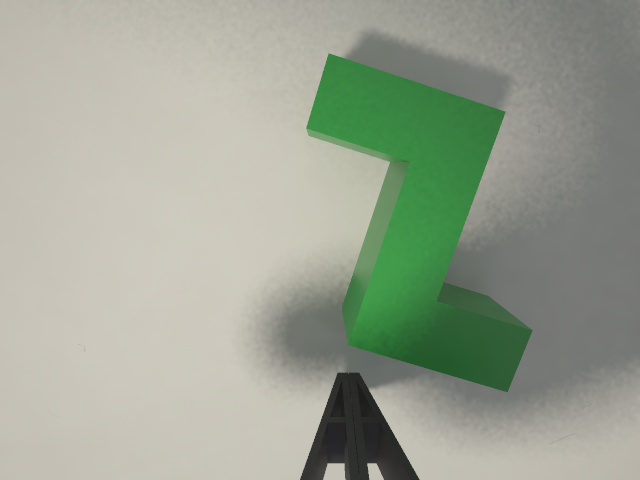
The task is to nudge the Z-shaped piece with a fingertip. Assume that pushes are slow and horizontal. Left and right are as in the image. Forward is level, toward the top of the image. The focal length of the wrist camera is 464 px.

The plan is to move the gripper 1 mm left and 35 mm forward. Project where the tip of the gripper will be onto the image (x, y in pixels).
[345, 288]

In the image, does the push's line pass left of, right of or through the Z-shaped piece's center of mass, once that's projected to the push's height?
Left of it

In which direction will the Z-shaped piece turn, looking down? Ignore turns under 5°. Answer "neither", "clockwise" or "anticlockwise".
clockwise
